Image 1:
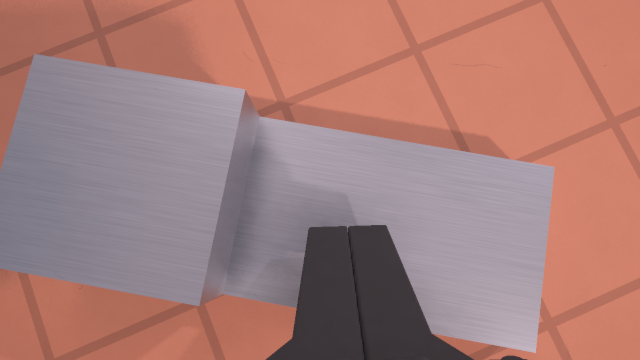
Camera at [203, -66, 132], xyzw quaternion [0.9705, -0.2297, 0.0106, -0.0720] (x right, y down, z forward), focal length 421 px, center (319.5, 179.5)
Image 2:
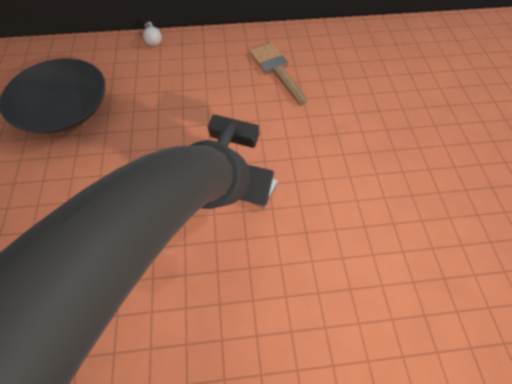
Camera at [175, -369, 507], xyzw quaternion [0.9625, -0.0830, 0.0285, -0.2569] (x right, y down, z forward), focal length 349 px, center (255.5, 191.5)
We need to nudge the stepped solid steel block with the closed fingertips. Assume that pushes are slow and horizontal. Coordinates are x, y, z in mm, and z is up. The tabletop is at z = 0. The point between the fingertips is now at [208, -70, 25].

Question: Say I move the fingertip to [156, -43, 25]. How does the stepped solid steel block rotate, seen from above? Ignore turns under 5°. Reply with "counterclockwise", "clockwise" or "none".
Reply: clockwise

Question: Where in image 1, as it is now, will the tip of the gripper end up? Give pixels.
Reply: [116, 243]

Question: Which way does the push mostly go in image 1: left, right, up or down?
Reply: left

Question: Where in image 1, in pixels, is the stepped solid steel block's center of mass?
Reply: [250, 204]

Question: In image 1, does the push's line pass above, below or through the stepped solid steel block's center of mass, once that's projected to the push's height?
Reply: Below it
